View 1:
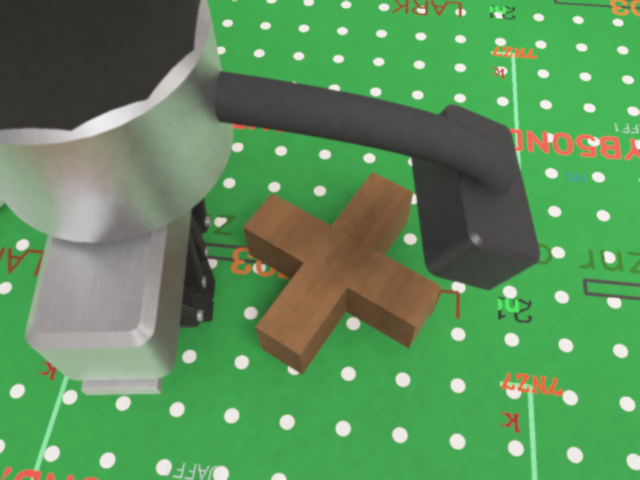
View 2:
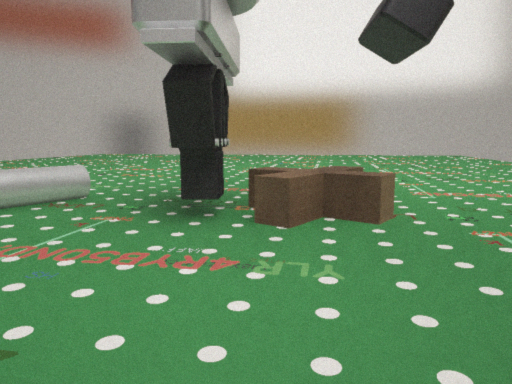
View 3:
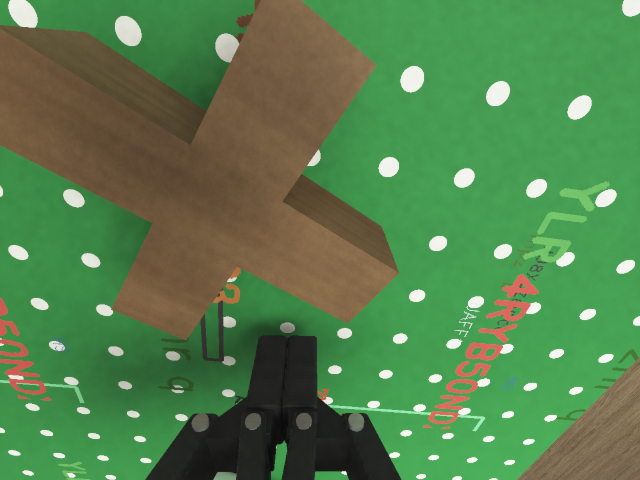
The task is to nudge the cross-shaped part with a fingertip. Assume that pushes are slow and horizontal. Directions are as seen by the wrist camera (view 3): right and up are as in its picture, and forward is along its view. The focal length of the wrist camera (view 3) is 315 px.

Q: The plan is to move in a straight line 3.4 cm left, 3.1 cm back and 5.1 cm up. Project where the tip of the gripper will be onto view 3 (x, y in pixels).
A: [166, 221]

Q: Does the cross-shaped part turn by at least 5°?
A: Yes

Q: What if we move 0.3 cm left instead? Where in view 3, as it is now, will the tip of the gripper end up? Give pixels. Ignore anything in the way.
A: [282, 354]

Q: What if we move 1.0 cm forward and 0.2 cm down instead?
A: [291, 351]

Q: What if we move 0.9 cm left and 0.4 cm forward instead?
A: [266, 351]
